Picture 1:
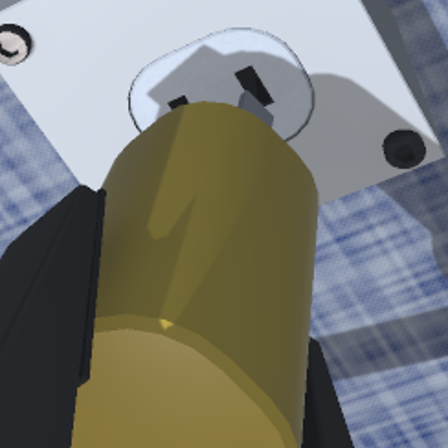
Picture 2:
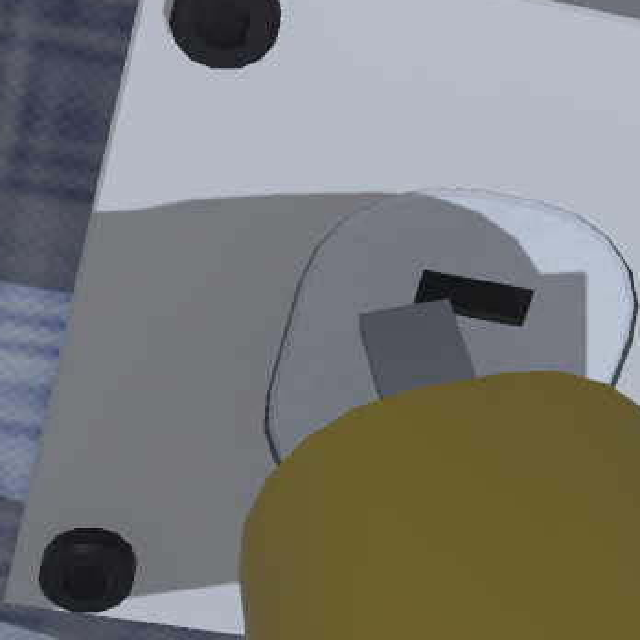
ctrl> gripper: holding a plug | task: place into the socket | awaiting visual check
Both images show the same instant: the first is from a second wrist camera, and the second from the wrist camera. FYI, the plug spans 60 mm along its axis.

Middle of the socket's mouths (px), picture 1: (220, 102)
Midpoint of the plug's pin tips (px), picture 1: (230, 126)
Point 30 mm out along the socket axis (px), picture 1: (218, 235)
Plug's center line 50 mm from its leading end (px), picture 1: (162, 369)
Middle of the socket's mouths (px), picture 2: (450, 368)
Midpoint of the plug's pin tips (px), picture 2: (407, 386)
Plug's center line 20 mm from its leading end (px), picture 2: (468, 583)
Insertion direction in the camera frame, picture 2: [-0.10, -0.44, 0.89]
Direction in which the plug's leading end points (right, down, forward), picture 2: [-0.27, -0.40, 0.88]
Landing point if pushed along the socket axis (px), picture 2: (406, 361)
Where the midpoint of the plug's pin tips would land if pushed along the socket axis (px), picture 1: (230, 116)
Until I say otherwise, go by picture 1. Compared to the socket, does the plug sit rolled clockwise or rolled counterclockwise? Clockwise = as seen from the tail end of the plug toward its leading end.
Counterclockwise
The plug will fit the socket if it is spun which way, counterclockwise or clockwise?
clockwise
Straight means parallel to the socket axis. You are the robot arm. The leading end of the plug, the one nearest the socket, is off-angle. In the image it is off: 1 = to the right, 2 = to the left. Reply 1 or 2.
1
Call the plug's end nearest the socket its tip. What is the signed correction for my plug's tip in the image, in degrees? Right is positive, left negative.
-8°
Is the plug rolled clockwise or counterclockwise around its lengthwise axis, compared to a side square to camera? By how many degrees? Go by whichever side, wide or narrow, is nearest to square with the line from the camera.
Clockwise, 32 degrees
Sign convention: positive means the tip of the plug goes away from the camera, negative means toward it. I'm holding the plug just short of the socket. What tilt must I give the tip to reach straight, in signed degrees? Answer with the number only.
-5
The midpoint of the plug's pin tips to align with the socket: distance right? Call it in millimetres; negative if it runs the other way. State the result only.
-2
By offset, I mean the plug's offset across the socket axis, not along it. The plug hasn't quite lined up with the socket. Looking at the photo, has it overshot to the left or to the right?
It has overshot to the right.
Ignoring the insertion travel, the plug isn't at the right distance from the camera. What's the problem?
It's too far from the camera.
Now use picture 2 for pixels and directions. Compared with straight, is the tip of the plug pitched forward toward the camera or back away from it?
The tip is pitched back away from the camera.
